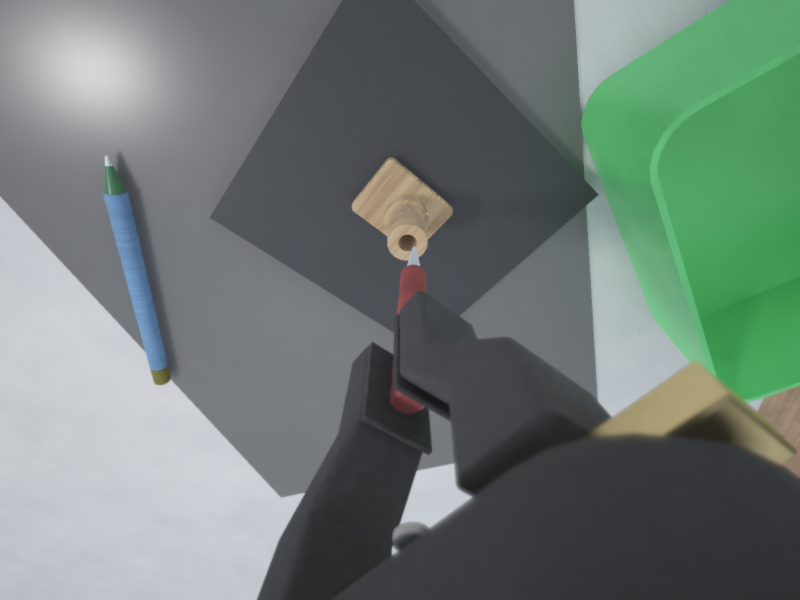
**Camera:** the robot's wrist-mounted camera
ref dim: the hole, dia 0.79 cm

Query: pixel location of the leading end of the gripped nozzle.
[414, 247]

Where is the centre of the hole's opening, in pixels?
[407, 243]

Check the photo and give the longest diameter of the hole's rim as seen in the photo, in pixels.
19 px

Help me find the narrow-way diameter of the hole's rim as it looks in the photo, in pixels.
16 px

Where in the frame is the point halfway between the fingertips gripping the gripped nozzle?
[410, 346]

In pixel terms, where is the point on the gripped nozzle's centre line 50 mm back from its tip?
[411, 324]

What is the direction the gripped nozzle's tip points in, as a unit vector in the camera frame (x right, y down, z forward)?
[0.05, -0.58, 0.81]

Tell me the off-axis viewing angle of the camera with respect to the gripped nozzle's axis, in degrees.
28.6°

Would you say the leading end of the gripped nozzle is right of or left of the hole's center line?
Right

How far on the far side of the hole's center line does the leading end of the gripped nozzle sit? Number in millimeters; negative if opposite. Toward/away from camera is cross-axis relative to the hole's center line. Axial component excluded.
-0.4

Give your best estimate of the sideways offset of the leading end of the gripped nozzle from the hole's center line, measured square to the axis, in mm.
2.7 mm
